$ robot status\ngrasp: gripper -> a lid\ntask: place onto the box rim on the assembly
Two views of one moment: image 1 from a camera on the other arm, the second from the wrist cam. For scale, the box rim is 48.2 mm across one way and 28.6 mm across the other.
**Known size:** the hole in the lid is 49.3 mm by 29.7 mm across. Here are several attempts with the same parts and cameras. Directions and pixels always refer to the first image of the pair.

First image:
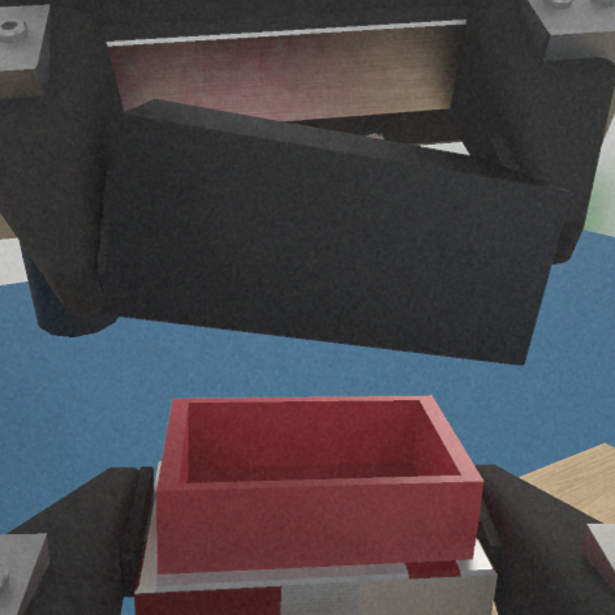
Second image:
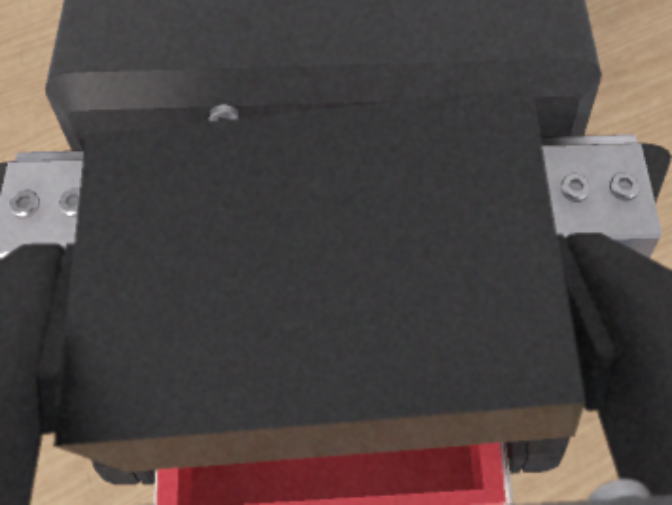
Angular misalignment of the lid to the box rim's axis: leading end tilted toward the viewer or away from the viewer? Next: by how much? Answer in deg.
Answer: toward, 1°
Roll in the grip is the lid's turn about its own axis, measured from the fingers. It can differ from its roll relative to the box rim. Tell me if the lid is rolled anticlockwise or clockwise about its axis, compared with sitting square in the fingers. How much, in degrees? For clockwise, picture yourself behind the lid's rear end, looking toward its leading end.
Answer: 0°
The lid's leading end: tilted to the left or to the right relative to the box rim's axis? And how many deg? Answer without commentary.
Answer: left, 7°
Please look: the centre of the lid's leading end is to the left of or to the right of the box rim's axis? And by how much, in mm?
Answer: left, 1.9 mm
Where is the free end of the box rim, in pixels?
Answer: (314, 436)
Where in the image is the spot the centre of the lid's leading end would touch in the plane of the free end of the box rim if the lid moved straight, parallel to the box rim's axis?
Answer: (301, 457)
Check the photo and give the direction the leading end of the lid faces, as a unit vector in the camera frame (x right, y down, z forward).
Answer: [-0.18, 0.95, 0.25]

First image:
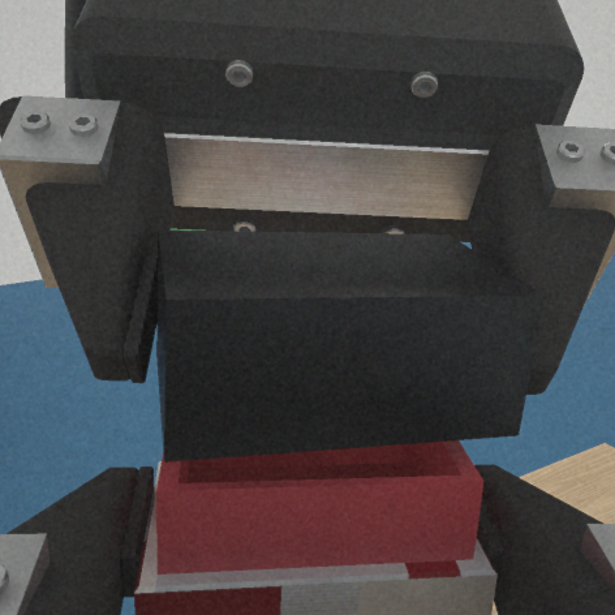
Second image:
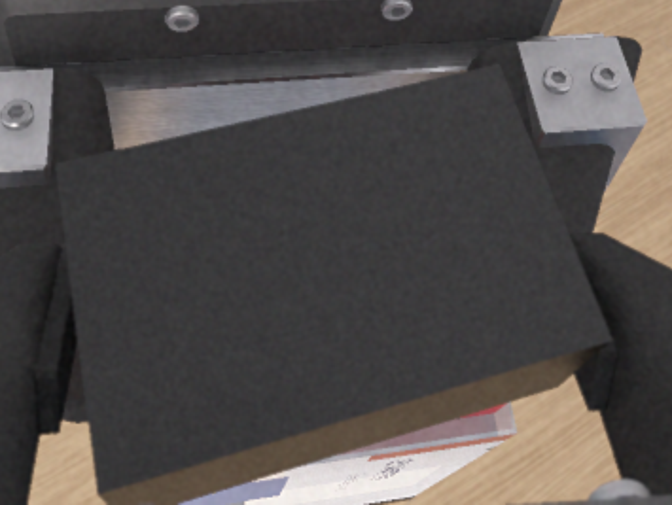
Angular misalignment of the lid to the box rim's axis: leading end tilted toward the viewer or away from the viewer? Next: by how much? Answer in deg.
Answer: away, 1°
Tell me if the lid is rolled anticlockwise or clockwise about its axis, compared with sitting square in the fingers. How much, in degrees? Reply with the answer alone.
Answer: anticlockwise, 13°
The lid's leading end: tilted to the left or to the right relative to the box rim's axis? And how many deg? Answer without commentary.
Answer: left, 2°
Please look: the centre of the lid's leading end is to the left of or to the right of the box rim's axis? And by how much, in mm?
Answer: right, 1.3 mm
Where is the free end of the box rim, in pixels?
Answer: (314, 436)
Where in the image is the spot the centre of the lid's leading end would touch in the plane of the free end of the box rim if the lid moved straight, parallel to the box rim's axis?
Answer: (322, 430)
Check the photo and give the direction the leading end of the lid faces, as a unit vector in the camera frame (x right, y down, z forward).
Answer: [-0.09, 0.95, 0.29]

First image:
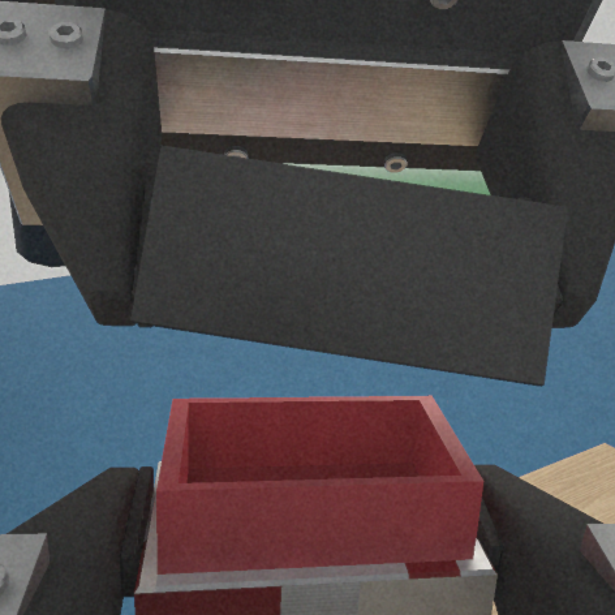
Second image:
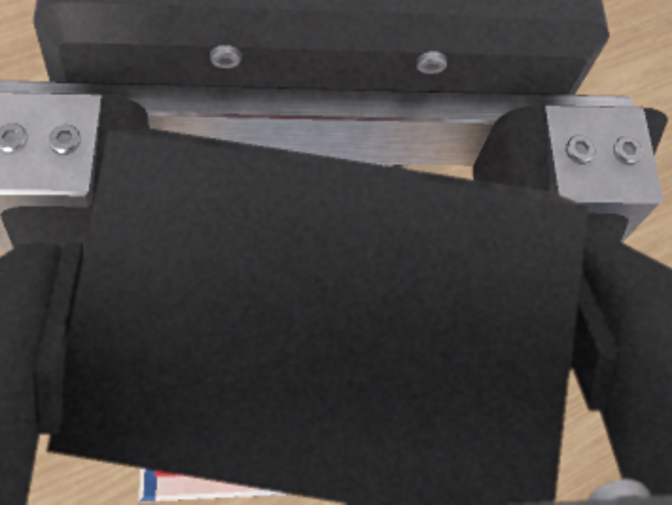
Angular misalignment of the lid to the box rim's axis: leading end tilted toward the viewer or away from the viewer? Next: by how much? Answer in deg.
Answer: toward, 20°
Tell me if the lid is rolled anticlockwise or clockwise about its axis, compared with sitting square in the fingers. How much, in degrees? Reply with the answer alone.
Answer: clockwise, 9°
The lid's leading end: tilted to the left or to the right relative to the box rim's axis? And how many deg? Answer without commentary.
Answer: left, 5°
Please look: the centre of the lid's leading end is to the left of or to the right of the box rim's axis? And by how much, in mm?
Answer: right, 2.6 mm
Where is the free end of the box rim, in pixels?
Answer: (314, 436)
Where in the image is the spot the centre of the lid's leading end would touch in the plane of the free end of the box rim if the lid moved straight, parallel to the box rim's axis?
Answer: (329, 454)
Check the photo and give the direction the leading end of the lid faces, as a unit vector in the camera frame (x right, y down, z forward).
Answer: [-0.15, 0.99, -0.07]

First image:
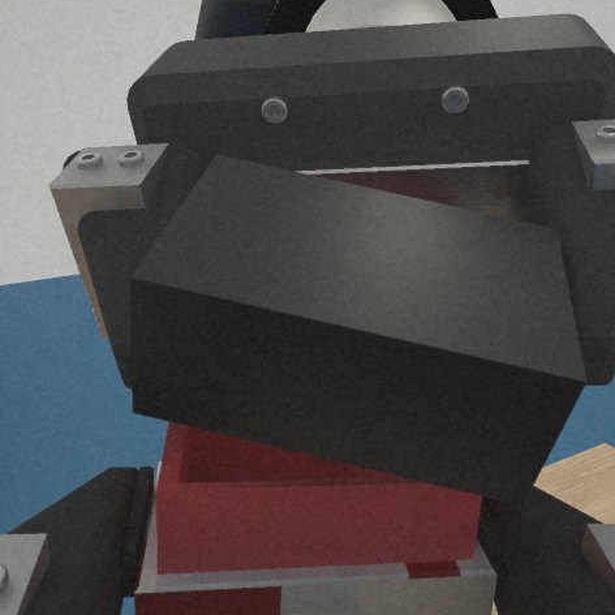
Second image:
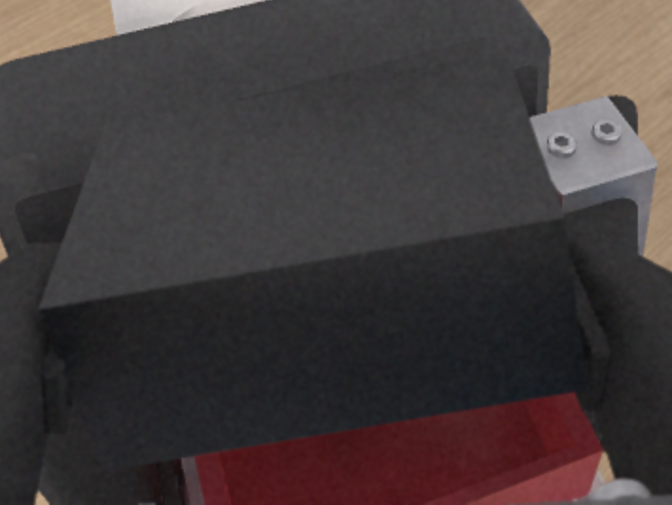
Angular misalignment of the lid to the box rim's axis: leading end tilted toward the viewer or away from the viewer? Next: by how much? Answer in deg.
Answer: away, 20°
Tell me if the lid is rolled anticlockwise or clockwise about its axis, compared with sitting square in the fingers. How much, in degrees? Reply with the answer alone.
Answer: clockwise, 5°
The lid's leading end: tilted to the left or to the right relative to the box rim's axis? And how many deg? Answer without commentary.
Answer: left, 6°
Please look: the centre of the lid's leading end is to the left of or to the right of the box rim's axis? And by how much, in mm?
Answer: right, 4.0 mm
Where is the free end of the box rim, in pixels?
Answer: (314, 436)
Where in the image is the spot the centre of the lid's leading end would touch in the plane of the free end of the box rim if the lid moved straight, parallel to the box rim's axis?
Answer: (338, 454)
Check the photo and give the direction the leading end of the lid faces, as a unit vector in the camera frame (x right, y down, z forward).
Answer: [-0.16, 0.80, 0.58]
